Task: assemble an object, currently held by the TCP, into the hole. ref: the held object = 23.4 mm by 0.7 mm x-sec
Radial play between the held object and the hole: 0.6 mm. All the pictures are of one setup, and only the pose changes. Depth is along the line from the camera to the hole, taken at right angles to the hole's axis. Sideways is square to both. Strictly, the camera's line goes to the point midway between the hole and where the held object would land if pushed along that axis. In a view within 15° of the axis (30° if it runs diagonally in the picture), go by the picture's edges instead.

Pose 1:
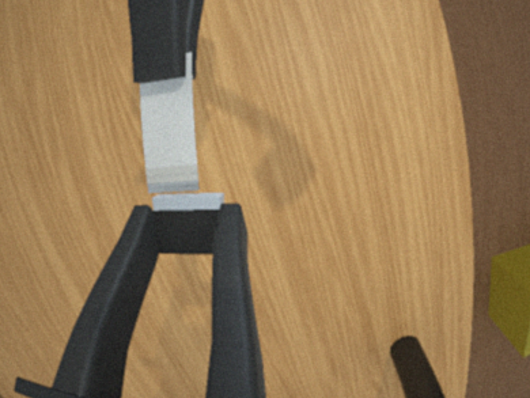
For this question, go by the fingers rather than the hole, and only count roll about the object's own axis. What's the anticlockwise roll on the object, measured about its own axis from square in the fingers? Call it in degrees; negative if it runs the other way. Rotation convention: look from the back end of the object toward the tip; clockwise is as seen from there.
-1
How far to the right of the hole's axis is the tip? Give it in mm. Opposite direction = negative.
-5.5
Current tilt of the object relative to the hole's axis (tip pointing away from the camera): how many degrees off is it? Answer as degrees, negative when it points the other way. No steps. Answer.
-3
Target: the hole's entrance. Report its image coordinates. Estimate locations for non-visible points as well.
(187, 195)
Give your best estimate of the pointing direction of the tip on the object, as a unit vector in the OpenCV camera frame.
[0.03, 0.95, 0.31]
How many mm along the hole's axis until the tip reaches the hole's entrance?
1.7 mm

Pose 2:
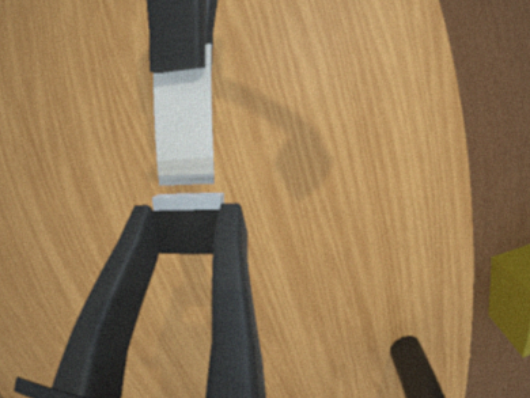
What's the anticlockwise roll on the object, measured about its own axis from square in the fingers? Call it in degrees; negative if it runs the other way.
0
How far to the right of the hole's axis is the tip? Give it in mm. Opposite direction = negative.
0.0
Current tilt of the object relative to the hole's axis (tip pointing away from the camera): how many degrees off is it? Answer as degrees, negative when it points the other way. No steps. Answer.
0
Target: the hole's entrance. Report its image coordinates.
(187, 195)
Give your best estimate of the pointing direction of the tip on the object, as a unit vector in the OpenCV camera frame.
[0.00, 0.94, 0.34]
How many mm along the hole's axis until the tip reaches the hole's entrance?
4.3 mm

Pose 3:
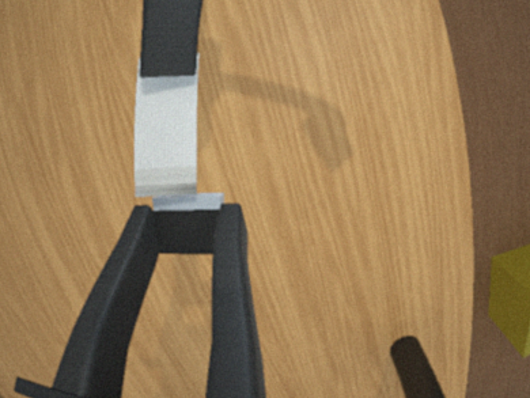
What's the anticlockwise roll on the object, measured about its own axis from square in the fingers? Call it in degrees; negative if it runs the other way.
-14
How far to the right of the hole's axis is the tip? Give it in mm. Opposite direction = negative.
-8.3
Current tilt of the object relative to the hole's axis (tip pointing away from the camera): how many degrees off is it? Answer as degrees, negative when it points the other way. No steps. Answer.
-10
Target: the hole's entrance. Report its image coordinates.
(187, 195)
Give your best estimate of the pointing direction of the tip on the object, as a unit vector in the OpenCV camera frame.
[0.01, 0.99, 0.16]
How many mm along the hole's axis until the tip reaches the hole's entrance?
2.7 mm
